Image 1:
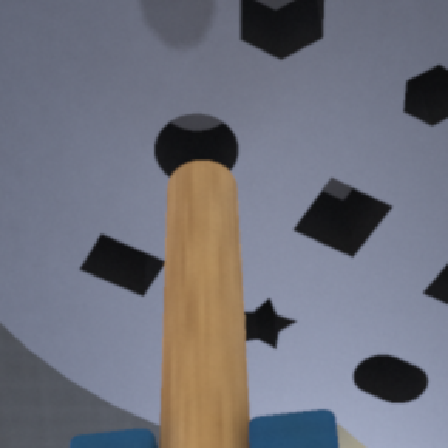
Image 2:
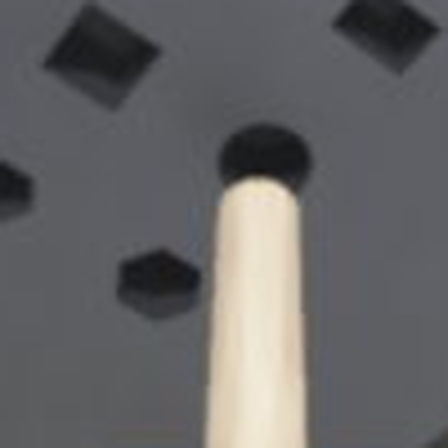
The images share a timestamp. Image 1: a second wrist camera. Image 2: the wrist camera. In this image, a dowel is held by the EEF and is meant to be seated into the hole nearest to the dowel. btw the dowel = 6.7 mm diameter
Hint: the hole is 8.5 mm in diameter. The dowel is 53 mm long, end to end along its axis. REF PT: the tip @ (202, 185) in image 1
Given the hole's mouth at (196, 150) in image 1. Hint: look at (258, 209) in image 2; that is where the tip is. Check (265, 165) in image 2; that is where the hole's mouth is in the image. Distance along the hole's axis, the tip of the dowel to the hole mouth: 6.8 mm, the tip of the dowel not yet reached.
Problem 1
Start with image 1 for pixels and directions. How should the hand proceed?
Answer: It's lined up and straight, so push it straight in.
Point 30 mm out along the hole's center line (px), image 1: (194, 350)
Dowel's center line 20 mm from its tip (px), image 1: (203, 320)
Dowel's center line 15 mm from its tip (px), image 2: (257, 316)
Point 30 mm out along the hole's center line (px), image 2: (267, 383)
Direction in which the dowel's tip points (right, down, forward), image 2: [0.01, -0.58, 0.81]
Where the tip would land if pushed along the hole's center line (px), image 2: (258, 167)
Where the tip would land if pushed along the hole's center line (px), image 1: (202, 147)
